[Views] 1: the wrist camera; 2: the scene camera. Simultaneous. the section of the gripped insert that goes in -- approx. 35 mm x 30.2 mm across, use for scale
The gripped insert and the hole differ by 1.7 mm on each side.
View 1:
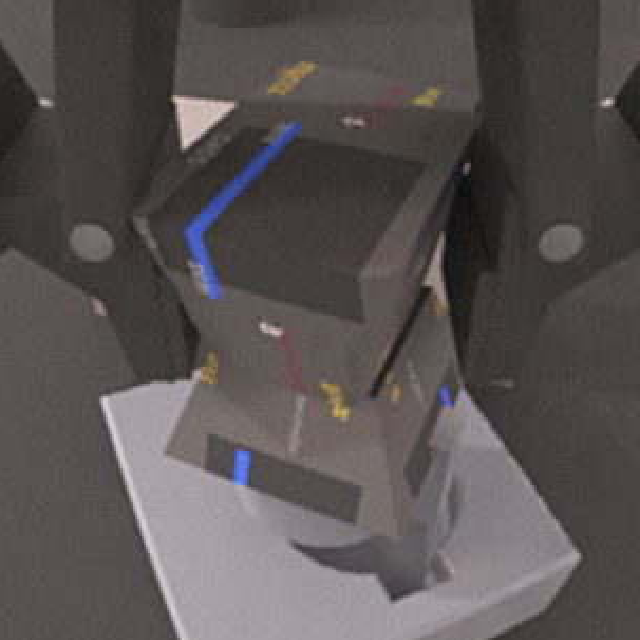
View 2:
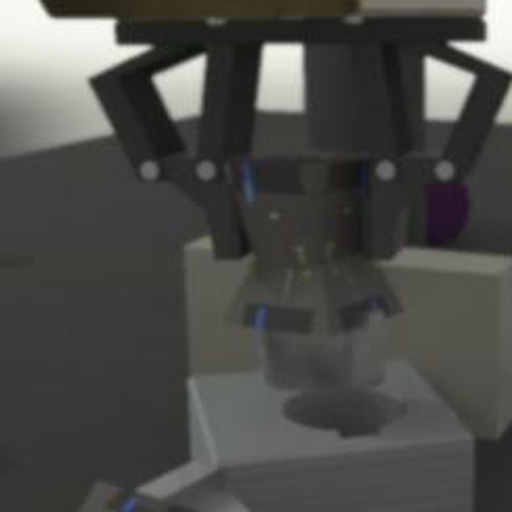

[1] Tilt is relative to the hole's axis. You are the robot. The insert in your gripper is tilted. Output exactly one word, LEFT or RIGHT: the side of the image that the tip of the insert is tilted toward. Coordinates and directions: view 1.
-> RIGHT
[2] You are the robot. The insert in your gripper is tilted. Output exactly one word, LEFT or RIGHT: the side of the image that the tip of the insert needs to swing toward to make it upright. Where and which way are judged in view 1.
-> LEFT
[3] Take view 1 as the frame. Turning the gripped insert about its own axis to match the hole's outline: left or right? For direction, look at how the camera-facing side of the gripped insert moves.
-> left
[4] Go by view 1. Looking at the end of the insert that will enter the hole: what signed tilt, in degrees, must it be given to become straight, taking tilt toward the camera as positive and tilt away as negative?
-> -4°
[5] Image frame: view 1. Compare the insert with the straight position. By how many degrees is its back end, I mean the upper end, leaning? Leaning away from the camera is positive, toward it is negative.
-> +4°
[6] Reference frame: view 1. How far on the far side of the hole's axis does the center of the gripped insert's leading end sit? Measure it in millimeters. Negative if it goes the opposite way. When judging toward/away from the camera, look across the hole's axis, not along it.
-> -3.6
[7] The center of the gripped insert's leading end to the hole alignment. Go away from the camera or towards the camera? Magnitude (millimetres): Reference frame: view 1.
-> 3.6 mm away
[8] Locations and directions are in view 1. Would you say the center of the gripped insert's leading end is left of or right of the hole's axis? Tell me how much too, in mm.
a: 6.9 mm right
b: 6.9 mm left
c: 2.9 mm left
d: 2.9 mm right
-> b
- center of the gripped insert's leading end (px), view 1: (327, 472)
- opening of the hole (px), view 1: (366, 486)
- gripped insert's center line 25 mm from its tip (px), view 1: (327, 367)
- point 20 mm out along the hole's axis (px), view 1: (375, 421)
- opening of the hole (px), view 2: (345, 407)
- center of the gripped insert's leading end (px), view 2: (317, 377)
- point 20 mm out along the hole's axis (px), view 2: (344, 338)
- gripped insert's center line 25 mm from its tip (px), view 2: (314, 288)
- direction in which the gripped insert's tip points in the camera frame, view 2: [0.01, 0.98, 0.18]
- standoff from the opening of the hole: 9.2 mm
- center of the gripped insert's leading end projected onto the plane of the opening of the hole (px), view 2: (317, 409)
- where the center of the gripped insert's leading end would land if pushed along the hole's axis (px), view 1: (325, 500)
